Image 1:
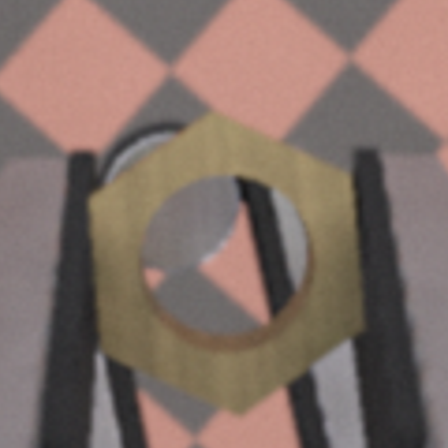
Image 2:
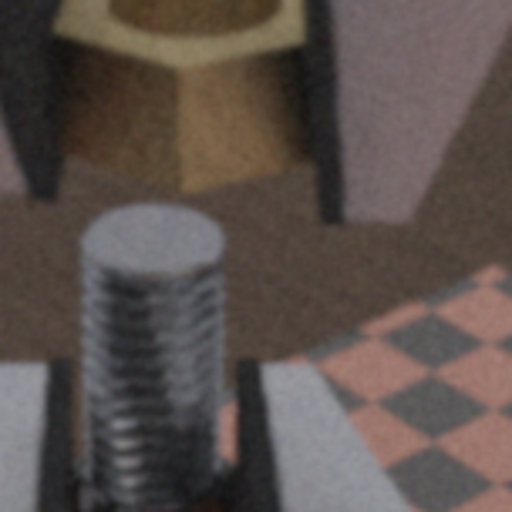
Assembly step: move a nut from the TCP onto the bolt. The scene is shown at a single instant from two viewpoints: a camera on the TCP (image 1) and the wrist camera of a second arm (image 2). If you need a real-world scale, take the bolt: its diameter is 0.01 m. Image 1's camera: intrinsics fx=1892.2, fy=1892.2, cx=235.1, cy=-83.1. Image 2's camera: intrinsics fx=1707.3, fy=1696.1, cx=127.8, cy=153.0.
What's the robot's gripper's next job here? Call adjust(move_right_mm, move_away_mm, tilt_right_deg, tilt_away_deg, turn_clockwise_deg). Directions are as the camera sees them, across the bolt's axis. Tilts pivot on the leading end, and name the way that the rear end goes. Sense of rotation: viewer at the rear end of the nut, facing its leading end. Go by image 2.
adjust(-2.8, 3.4, 2, 1, 0)
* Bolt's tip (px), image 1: [171, 203]
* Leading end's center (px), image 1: [224, 251]
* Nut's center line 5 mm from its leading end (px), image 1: [225, 258]
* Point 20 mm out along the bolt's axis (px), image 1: [174, 214]
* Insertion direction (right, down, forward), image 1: [-0.04, 0.12, 0.99]
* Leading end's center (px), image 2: [197, 125]
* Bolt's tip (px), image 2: [153, 236]
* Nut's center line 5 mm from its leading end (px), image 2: [196, 54]
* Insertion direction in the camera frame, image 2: [0.01, 0.89, 0.45]
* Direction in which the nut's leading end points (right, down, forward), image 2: [0.03, 0.88, 0.47]
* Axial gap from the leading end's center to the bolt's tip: 10.1 mm
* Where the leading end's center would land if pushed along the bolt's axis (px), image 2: [195, 262]
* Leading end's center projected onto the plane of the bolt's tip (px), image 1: [219, 243]
